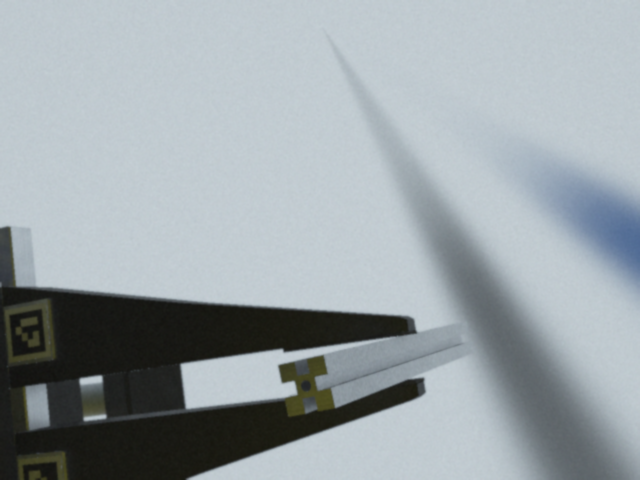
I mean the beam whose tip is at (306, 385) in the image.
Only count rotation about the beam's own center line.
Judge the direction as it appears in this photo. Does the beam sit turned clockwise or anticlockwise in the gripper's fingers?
anticlockwise

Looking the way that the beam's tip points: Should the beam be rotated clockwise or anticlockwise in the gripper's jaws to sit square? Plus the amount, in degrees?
anticlockwise, 4°
